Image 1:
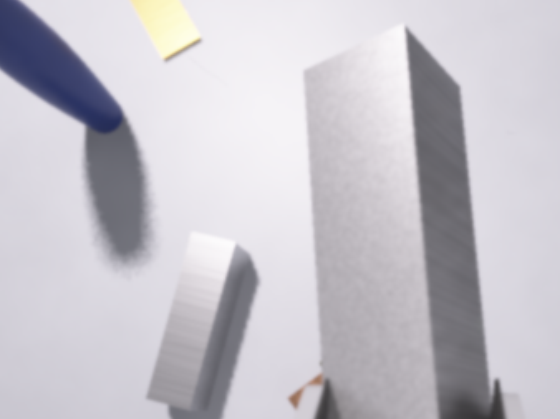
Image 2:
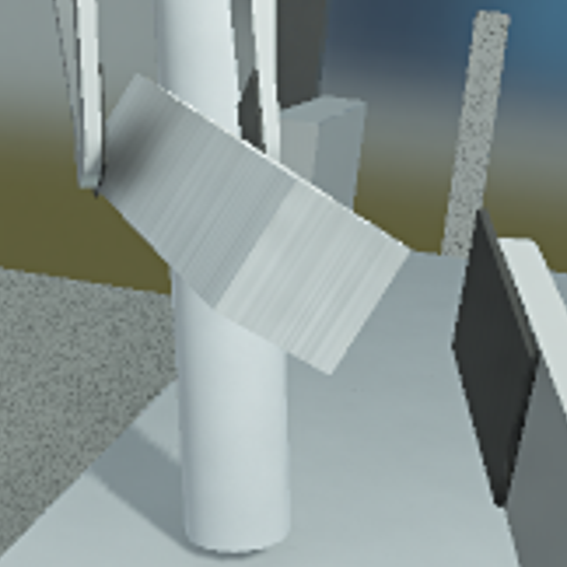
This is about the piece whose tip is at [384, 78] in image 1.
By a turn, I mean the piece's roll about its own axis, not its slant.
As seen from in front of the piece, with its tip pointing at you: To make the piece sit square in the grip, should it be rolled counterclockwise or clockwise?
counterclockwise
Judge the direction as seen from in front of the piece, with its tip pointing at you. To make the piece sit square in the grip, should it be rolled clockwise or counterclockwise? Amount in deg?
counterclockwise, 30 degrees
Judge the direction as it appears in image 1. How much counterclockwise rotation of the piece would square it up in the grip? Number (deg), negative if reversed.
-30
